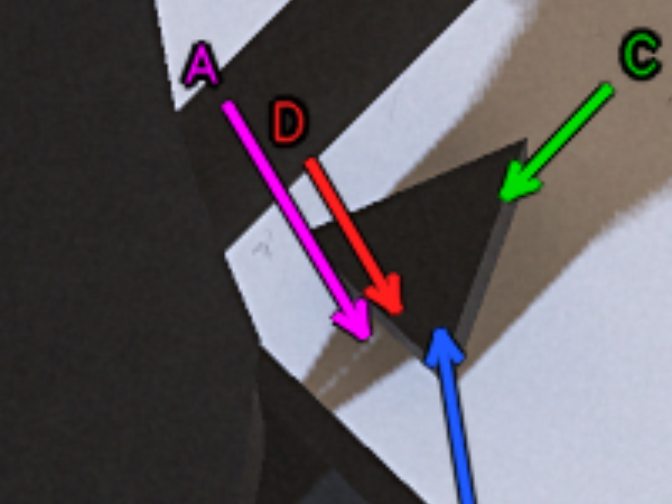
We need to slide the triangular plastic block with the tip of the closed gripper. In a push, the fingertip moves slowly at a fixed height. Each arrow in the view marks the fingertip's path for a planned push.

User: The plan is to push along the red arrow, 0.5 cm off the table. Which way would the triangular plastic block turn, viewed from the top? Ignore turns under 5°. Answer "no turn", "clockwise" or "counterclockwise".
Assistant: counterclockwise
